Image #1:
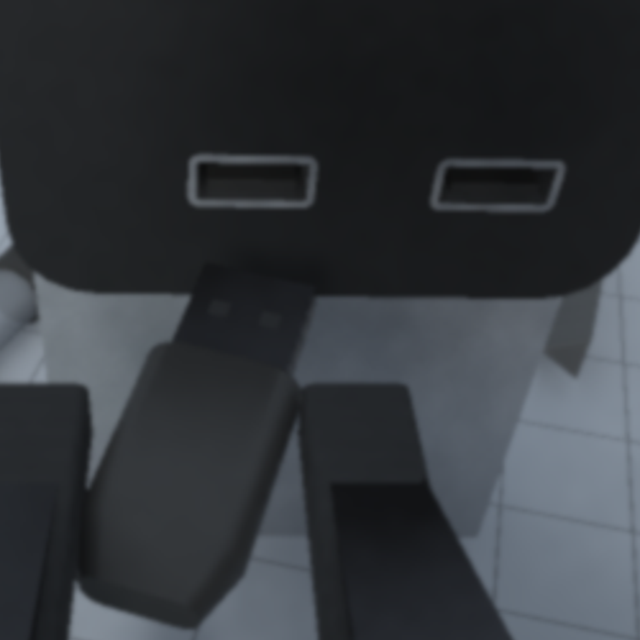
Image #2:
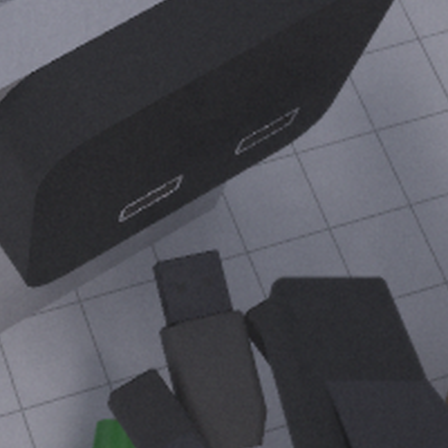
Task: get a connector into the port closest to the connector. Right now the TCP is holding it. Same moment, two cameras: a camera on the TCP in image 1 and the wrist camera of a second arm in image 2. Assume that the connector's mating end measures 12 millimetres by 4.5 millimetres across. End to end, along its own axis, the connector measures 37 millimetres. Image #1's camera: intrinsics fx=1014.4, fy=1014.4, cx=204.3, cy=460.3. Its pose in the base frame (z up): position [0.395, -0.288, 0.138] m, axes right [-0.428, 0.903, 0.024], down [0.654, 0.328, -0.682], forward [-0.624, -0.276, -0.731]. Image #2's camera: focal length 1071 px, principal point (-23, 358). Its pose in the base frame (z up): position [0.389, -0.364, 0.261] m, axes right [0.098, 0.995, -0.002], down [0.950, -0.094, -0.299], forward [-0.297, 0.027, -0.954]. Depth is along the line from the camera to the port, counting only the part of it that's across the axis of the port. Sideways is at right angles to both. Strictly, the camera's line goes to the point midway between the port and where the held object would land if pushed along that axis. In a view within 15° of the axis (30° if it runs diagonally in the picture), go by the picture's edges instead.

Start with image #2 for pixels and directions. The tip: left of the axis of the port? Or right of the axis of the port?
left

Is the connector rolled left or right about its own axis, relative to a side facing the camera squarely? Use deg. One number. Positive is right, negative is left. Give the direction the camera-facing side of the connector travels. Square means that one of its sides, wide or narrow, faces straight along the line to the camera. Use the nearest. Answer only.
+16

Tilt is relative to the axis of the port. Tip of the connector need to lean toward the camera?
No

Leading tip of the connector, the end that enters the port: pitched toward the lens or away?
Toward the lens

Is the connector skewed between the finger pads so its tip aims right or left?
right

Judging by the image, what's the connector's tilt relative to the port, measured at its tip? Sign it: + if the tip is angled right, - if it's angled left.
21°

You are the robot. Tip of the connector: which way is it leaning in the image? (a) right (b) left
a

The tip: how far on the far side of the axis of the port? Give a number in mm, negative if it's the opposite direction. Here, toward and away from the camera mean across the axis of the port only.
+5.0

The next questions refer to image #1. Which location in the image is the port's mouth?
(252, 181)

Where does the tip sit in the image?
(260, 287)

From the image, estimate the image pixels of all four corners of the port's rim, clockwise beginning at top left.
(196, 161), (310, 163), (306, 201), (195, 199)

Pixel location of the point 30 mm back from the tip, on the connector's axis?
(165, 532)

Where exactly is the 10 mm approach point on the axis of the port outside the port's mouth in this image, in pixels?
(256, 235)

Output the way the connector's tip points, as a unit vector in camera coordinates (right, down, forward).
[0.31, -0.81, 0.49]

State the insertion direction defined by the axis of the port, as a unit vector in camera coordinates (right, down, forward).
[-0.01, -0.73, 0.68]

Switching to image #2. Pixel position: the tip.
(184, 257)

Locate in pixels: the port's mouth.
(150, 198)

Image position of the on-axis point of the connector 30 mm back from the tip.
(222, 412)

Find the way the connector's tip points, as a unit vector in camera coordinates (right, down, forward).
[-0.22, -0.97, 0.09]

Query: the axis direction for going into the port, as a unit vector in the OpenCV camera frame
[-0.52, -0.81, 0.26]

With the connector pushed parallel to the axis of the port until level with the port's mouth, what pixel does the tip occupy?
(149, 208)

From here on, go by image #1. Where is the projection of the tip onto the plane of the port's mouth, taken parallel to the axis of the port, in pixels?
(255, 222)

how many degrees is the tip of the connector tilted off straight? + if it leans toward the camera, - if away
+10°

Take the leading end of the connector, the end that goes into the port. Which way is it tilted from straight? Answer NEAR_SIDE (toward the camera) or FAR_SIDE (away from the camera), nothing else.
NEAR_SIDE
